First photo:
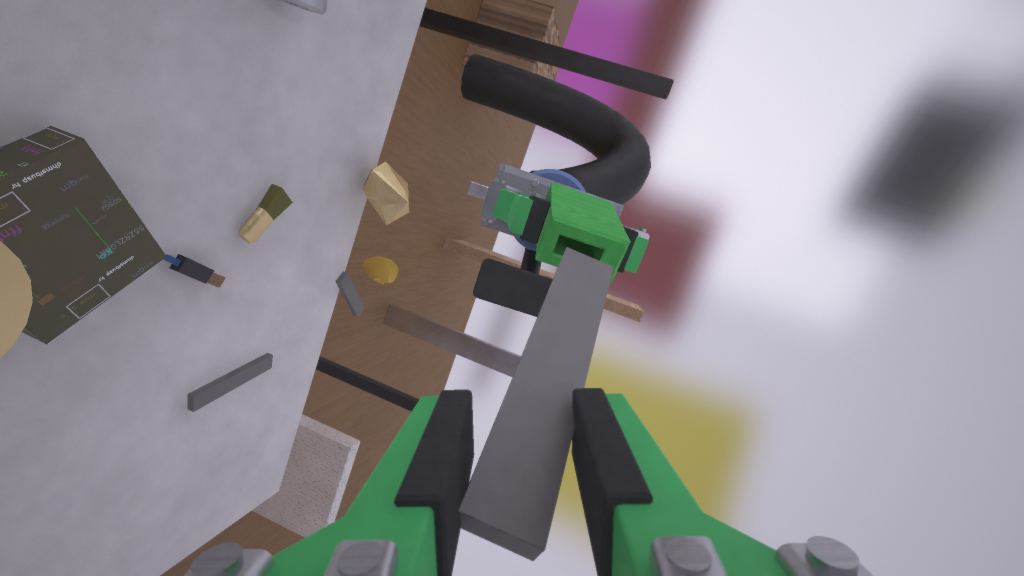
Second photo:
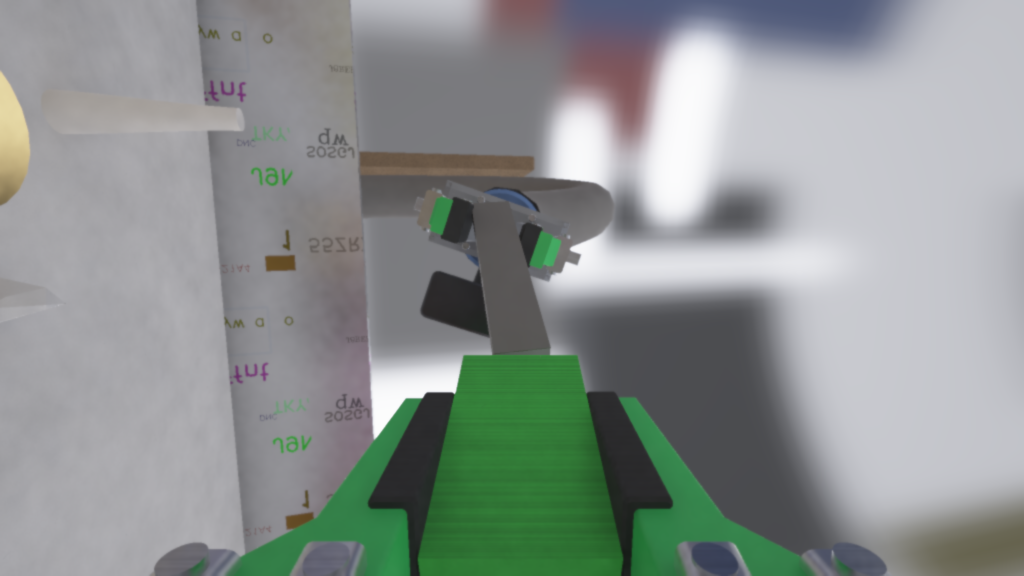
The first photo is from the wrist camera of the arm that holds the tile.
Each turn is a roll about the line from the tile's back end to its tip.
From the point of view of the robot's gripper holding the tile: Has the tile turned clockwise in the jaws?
yes

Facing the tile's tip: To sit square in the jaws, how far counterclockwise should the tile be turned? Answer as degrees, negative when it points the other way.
-17

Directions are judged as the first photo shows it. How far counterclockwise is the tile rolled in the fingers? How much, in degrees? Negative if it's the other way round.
-17

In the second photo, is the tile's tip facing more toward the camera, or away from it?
toward
